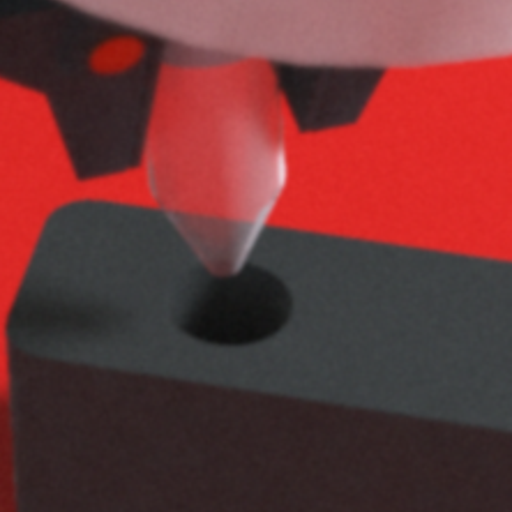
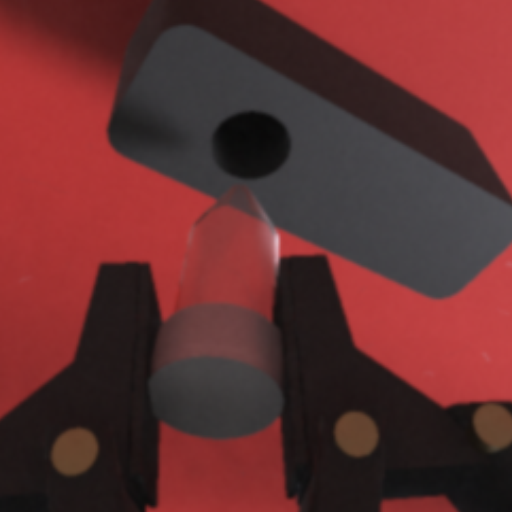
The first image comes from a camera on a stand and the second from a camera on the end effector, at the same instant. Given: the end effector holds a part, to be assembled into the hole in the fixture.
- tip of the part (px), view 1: [224, 264]
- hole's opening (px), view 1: [228, 302]
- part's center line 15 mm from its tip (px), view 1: [215, 158]
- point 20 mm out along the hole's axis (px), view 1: [236, 159]
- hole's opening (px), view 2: [251, 146]
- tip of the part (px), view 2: [239, 192]
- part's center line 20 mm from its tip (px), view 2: [229, 275]
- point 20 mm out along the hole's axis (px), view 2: [257, 215]
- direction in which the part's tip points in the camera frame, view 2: [0.03, -0.60, 0.80]
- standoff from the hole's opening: 9.0 mm
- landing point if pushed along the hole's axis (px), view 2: [238, 163]
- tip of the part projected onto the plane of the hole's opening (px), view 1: [220, 327]
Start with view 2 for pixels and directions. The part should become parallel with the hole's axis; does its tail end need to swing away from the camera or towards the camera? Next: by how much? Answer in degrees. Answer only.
towards, 1 deg
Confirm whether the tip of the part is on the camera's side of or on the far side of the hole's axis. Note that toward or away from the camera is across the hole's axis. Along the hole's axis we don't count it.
far side
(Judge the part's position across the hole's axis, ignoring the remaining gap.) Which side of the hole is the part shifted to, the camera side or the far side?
The far side, 3.4 mm.
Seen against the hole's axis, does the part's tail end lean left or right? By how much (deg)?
left, 7 deg
